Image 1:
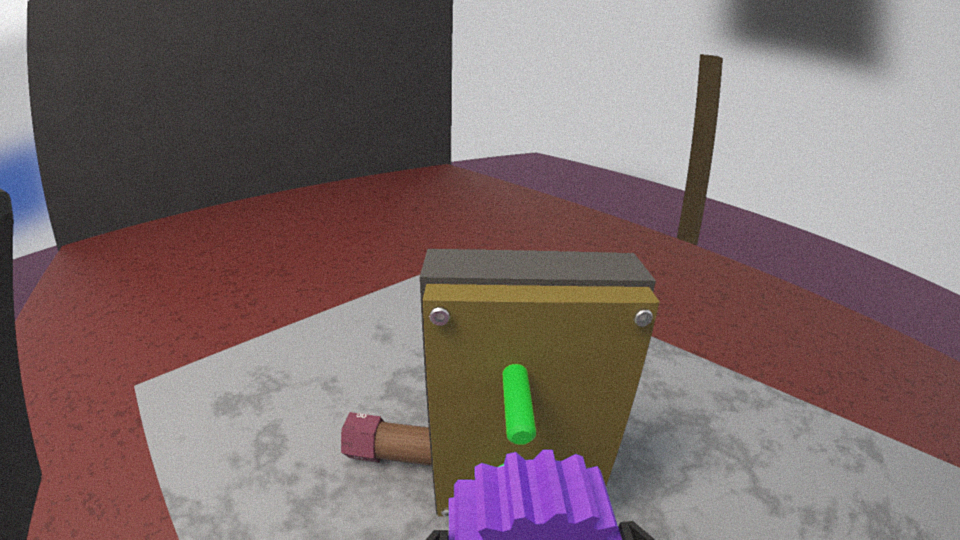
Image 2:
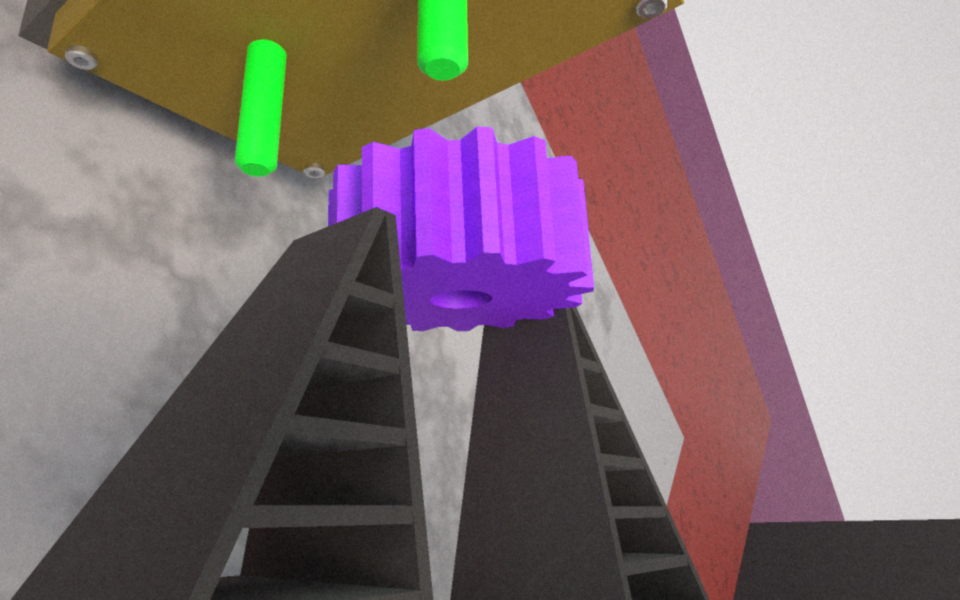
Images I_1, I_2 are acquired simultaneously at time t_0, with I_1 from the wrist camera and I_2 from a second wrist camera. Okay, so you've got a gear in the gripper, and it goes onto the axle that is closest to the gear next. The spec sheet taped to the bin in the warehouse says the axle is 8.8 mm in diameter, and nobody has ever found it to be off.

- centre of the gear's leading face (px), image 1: [527, 500]
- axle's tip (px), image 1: [521, 437]
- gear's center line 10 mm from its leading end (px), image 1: [532, 532]
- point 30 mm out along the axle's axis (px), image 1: [530, 522]
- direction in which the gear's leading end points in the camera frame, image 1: [-0.04, -0.42, 0.91]
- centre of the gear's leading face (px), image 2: [456, 193]
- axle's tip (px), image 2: [442, 69]
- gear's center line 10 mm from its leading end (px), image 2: [459, 253]
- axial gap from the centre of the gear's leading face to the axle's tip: 0.025 m
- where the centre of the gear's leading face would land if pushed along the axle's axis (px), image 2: [455, 60]
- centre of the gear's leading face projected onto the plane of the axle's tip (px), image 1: [521, 430]
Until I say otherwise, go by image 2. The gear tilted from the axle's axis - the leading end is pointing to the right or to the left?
left
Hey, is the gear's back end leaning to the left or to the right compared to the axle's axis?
right
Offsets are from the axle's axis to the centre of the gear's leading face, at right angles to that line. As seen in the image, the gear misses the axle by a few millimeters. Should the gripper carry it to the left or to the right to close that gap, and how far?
To the left, 2 mm
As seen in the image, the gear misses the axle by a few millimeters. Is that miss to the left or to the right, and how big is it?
To the right, 2 mm
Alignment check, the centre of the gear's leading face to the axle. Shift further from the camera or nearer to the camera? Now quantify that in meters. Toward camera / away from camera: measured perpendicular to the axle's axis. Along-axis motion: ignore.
0.002 m further
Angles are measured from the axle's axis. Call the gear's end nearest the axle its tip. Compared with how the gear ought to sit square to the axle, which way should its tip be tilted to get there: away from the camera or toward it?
Away from the camera
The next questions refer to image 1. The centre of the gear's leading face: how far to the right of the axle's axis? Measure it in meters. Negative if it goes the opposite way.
0.000
